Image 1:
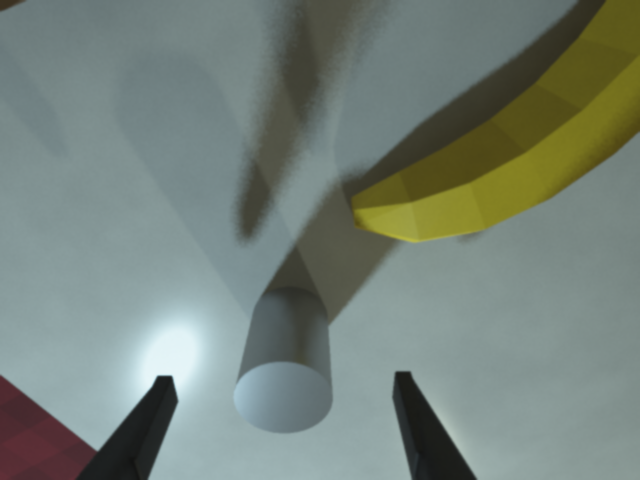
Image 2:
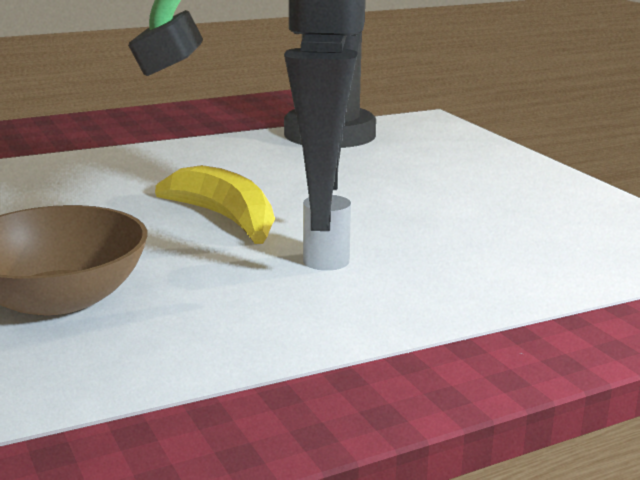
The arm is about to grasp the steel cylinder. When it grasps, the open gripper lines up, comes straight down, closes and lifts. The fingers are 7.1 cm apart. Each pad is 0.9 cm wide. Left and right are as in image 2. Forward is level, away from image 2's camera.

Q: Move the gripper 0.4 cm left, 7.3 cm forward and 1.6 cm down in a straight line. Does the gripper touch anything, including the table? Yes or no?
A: Yes
